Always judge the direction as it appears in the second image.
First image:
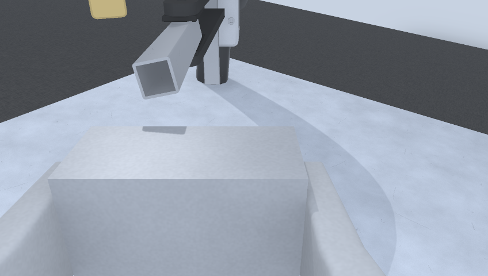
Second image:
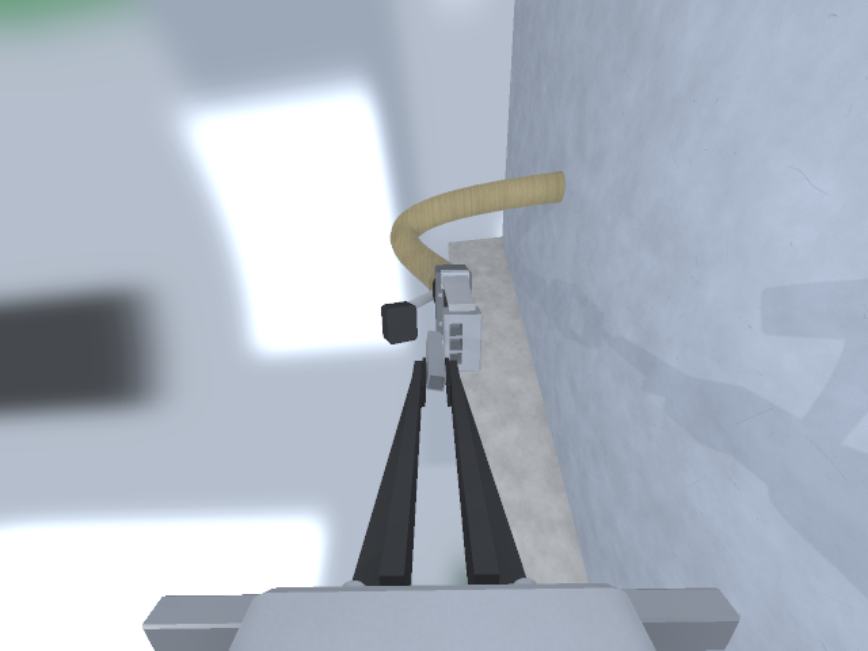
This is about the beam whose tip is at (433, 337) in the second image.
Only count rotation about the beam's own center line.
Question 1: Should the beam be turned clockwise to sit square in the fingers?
No

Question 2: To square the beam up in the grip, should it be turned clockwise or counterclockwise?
Counterclockwise
